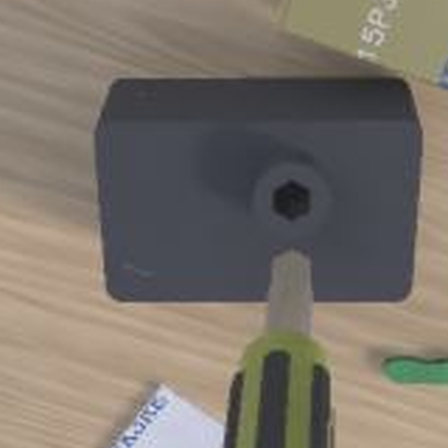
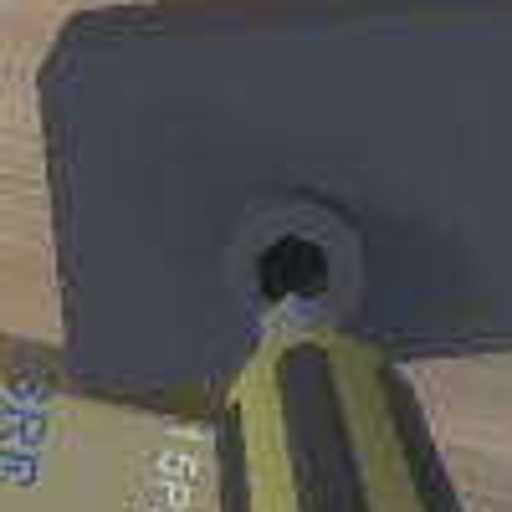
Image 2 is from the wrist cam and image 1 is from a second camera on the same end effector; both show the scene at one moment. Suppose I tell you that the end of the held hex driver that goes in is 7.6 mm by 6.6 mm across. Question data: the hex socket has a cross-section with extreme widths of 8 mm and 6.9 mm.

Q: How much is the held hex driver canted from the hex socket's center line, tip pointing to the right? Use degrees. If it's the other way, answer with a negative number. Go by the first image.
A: 3
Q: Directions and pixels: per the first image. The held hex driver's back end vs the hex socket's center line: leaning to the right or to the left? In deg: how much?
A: 3° left
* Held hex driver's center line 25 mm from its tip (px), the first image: (286, 342)
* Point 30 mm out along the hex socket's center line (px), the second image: (297, 361)
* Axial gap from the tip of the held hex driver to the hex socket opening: 27.5 mm
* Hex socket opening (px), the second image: (293, 273)
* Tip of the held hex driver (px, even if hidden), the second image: (296, 333)
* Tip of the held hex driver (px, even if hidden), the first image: (292, 268)
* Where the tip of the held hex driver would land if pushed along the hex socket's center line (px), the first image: (290, 210)
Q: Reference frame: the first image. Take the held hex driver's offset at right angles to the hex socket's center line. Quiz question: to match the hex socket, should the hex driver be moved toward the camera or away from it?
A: Toward it
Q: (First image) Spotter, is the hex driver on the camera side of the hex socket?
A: No
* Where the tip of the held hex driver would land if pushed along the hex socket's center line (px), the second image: (293, 255)
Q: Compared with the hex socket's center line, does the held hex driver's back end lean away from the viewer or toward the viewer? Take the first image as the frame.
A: Away
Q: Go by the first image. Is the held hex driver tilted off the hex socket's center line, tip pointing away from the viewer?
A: No
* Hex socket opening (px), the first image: (291, 201)
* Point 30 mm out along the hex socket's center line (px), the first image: (293, 264)
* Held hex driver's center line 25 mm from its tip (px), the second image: (311, 399)
